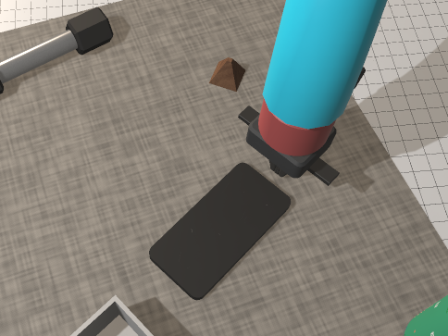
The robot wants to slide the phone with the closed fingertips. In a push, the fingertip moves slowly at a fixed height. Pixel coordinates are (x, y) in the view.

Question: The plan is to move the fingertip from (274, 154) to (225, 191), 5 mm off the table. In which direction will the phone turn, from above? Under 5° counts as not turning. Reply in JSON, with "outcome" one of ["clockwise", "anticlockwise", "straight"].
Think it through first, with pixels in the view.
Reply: In the view, it goes mostly left.
The center of mass is at (221, 227).
The push's line passes above the center of mass.
Pushing left, above the center of mass, turns it counterclockwise.
Answer: {"outcome": "anticlockwise"}
